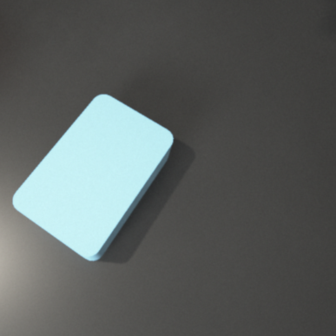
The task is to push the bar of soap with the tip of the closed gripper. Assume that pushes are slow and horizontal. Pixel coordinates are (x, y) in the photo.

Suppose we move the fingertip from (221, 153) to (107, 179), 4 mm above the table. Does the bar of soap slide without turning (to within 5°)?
No.
